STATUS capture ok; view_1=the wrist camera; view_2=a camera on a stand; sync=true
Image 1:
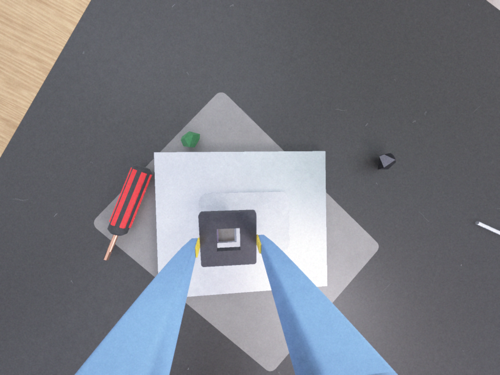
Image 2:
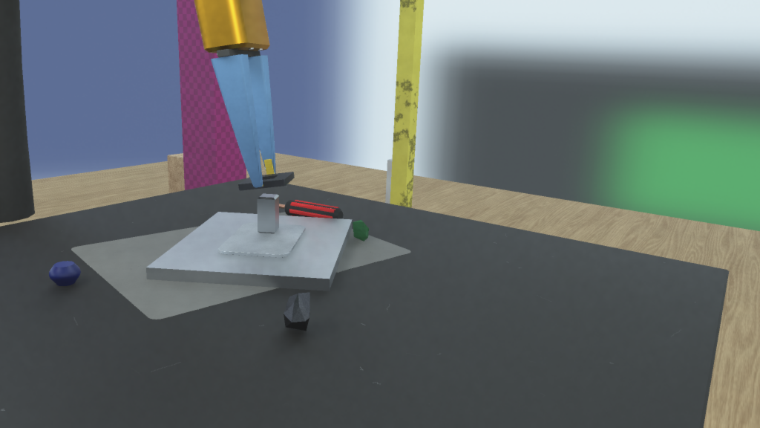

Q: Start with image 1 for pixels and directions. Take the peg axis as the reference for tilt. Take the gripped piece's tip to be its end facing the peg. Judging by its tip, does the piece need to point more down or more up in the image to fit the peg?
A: down

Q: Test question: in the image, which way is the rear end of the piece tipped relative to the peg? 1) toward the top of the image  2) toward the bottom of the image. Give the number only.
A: 2

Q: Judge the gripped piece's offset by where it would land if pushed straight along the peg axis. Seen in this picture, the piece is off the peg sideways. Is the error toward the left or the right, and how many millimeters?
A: Toward the right, 1.8 mm

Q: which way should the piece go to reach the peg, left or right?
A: left

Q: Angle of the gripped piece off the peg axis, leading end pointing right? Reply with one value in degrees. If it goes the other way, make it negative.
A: 1

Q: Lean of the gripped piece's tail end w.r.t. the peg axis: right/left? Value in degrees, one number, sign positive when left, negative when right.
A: 1

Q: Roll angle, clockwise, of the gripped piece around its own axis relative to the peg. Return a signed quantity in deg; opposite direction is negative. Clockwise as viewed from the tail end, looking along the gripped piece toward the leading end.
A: 0

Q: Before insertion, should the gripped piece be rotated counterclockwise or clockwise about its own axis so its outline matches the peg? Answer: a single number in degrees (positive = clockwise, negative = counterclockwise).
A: 0
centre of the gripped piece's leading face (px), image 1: (228, 236)
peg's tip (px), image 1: (226, 233)
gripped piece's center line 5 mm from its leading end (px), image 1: (228, 239)
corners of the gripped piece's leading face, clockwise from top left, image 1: (199, 211), (255, 209), (255, 260), (202, 263)
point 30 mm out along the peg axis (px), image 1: (226, 242)
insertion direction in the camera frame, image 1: [-0.11, -0.02, 0.99]
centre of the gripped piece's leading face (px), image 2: (267, 184)
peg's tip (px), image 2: (268, 195)
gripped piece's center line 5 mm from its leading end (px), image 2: (267, 179)
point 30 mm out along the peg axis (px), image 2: (268, 166)
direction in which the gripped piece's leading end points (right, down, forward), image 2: [0.12, 0.97, 0.22]
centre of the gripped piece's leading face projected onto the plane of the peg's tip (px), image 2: (267, 195)
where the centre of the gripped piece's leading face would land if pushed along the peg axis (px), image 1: (228, 233)

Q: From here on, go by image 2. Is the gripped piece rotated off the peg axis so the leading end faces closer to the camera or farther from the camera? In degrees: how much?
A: 4 degrees closer
